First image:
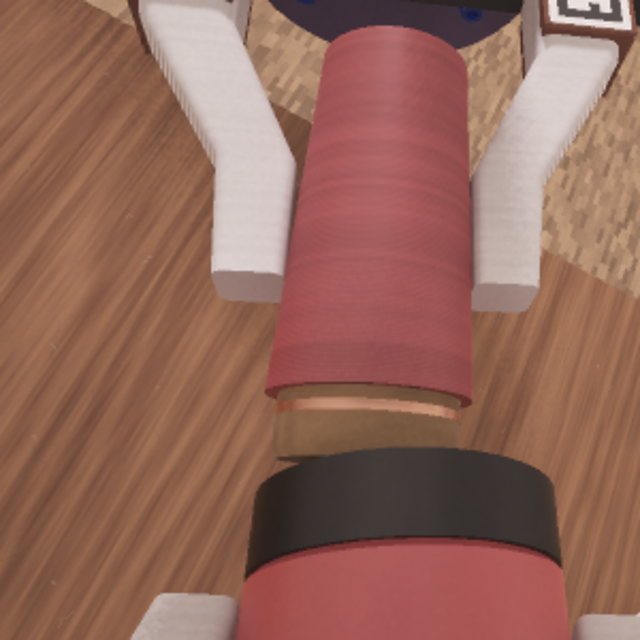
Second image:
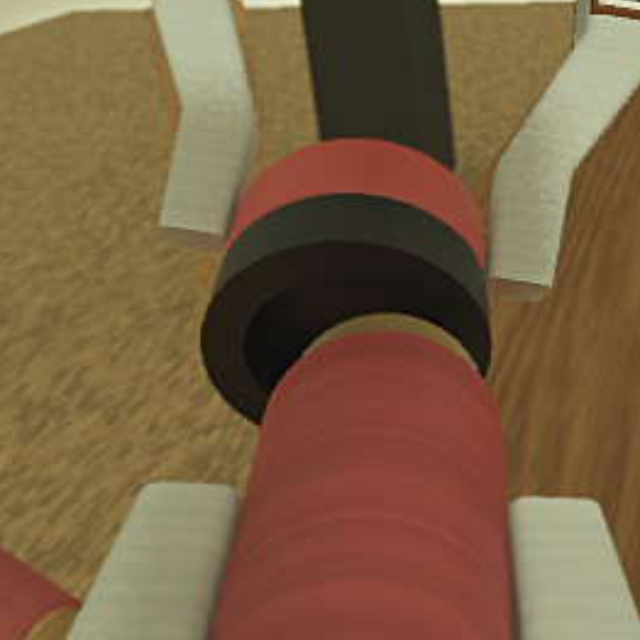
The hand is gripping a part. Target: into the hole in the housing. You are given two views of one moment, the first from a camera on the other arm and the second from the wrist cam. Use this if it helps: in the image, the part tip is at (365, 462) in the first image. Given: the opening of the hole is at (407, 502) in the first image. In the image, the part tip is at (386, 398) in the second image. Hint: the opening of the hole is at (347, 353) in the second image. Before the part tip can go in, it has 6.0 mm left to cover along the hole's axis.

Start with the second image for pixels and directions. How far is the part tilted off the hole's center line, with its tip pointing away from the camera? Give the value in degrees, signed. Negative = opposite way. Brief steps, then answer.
If it were straight, the part would be seen about 50° from end-on
It's seen about 33° from end-on
Its rear end leans 50 - 33 = 17° towards the camera, so its tip points away from the camera
=> 17
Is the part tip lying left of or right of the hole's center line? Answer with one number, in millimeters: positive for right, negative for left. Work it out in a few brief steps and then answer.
Tip at (386, 398), hole at (347, 353)
Gap along the axis ≈ 6.0 mm
Pushed straight in, it lands at (388, 363)
Its miss has a component of 42.5 px right
Scale that way ≈ 7.3 px/mm
Offset = 42.5 / 7.3 = 5.8 mm
=> 5.8
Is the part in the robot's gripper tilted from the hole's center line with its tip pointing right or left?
Right
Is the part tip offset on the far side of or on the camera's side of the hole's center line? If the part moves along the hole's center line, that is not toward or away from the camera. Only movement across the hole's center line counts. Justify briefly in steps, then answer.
The second image: tip at (386, 398), hole at (347, 353)
The first image: tip at (365, 462), hole at (407, 502)
Let g be the gap along the axis, d the offset away from the second image's camera, and s the offset to the right in the second image
s ≈ 5.8 mm
In the second image it looks 5.2 mm out along the axis: 0.74 g + 0.67 d - 0.02 s = 5.2
In the first image it looks 5.4 mm out along the axis: 0.95 g - 0.3 d + 0.02 s = 5.4
Solving: g = 6.0 mm, d = 1.3 mm
=> Far side
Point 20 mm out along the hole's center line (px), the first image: (409, 368)
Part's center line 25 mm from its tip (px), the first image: (379, 290)
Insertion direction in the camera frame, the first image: [0.06, 0.81, -0.58]
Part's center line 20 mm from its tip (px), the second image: (376, 507)
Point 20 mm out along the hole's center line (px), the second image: (331, 487)
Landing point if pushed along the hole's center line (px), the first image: (363, 505)
